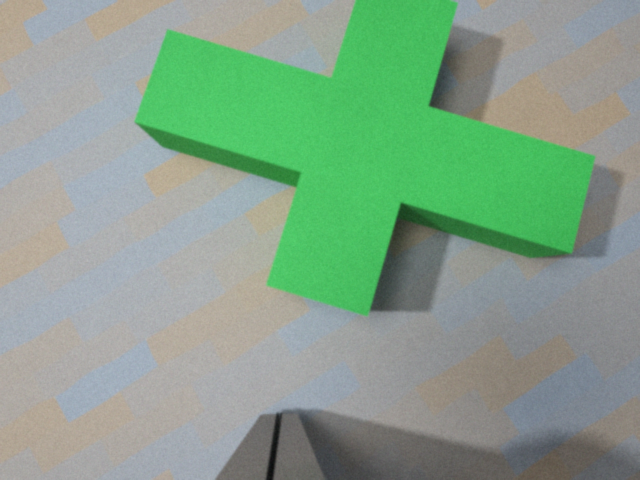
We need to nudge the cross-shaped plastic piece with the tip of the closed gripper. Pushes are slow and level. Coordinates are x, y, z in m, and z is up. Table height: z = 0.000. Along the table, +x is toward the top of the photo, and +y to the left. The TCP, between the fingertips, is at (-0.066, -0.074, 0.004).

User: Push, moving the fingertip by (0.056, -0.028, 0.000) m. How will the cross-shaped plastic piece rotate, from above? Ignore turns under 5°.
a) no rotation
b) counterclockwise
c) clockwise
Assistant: b

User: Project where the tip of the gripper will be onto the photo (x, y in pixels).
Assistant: (376, 224)

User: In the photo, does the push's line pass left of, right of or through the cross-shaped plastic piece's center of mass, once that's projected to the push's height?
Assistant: Right of it
